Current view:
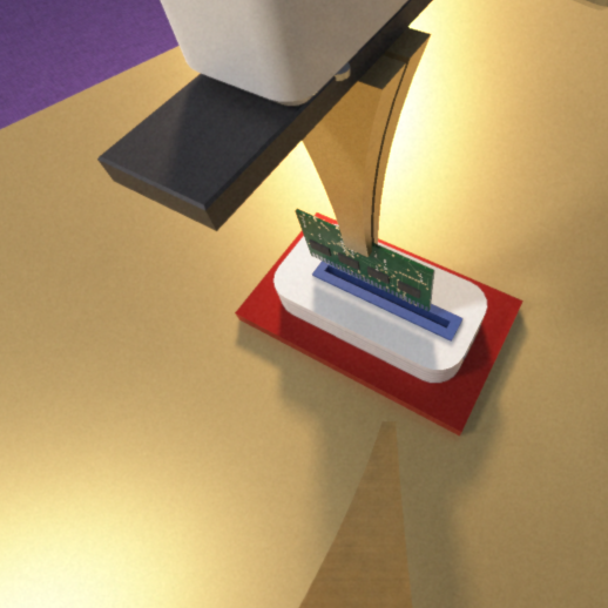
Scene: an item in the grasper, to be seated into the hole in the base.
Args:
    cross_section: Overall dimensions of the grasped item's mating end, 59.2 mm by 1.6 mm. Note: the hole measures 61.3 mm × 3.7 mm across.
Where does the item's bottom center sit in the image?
(368, 281)

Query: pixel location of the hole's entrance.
(385, 295)

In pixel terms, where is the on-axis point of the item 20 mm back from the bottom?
(364, 256)

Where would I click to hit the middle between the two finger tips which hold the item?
(361, 247)

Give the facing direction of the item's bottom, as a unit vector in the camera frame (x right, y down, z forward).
[0.04, 0.41, 0.91]

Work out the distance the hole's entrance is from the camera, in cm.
19.2 cm

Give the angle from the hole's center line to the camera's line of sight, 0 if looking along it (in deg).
31 degrees

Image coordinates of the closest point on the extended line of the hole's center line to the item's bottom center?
(384, 289)

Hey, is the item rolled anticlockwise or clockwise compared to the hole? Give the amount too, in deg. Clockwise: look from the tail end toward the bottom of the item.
Clockwise, 1 degree

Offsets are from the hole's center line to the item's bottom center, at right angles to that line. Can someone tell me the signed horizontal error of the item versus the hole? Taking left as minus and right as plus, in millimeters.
-7 mm

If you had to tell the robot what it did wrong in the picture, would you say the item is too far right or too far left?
I'd say it's too far left.

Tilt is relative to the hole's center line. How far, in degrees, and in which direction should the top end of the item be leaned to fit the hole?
2° to the right

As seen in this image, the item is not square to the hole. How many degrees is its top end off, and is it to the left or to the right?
2 degrees, to the left

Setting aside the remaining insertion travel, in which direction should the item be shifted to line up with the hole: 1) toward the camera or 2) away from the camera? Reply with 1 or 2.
1

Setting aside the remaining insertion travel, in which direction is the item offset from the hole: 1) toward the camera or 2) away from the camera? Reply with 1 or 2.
2

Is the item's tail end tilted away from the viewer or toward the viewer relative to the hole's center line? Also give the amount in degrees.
Toward, 4 degrees

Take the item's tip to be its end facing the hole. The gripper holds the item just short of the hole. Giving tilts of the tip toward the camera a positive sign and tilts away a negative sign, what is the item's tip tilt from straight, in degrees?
-4°
